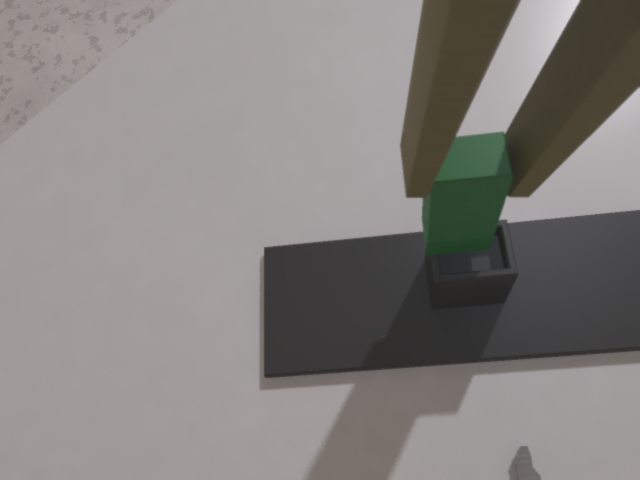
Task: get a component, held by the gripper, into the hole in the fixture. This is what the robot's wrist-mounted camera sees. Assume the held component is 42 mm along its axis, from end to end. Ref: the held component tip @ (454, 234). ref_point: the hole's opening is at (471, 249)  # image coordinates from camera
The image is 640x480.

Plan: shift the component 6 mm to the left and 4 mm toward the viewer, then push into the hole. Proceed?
Not yet. That move goes the wrong way. Shift the component 6 mm to the right and 4 mm toward the viewer. Then guide it straight in.
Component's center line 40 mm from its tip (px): (467, 160)
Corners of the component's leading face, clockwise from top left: (423, 220), (481, 214), (487, 249), (427, 254)

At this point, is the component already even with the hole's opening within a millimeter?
Yes
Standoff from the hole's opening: 0 mm
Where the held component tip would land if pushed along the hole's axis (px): (454, 234)
